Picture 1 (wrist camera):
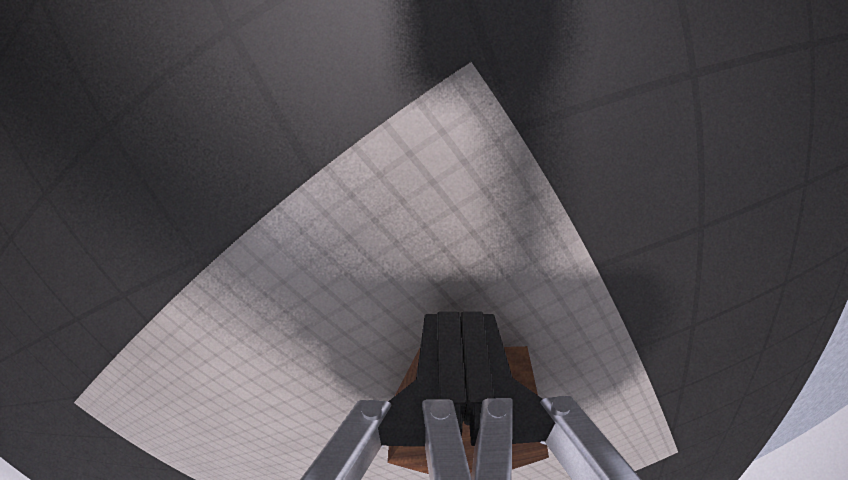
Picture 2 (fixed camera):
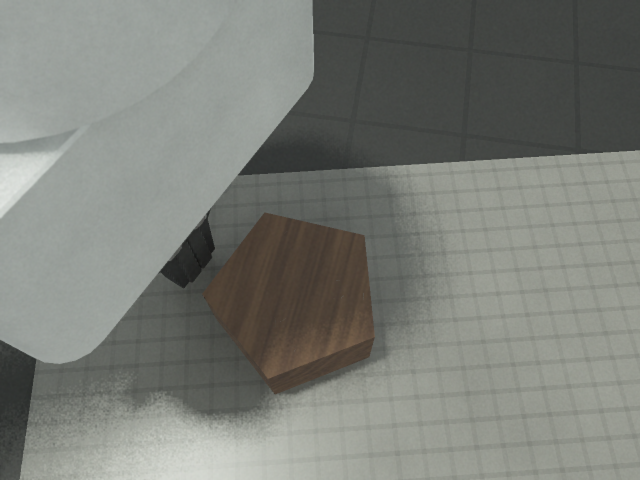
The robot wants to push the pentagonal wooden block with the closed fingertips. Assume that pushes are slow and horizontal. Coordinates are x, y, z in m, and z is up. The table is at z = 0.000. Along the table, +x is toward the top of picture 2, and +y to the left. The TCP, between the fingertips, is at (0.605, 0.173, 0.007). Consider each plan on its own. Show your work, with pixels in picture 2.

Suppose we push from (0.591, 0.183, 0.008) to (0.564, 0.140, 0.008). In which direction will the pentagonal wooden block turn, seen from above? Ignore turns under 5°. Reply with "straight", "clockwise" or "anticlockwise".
Center of mass: (296, 301)
Path: (158, 296) to (270, 369)
Looking along the push, its line passes 0.024 m right of the center of mass.
Pushing on the right turns it counterclockwise.
Answer: anticlockwise

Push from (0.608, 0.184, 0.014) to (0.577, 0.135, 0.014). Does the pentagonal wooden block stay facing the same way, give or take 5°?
Center of mass: (296, 301)
Path: (156, 247) to (284, 327)
Looking along the push, its line passes 0.010 m right of the center of mass.
Pushing on the right turns it counterclockwise.
Answer: No

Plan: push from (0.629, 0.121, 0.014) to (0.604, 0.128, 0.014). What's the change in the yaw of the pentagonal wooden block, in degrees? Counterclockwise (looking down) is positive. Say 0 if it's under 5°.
Center of mass: (296, 301)
Path: (325, 196) to (308, 257)
The line of the push goes through the center of mass.
That leaves almost no lever to turn it.
Answer: 0

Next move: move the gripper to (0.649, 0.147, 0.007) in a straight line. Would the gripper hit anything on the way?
Path of the gripper's tip: (190, 262) to (261, 162)
Height above the table: 0.007 m to 0.007 m
Nothing is in the way.
Answer: No.

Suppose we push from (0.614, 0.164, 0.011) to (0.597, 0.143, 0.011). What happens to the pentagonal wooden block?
Center of mass: (296, 301)
Path: (212, 235) to (265, 278)
The line of the push goes through the center of mass.
That leaves almost no lever to turn it.
Answer: It slides along with almost no turn.
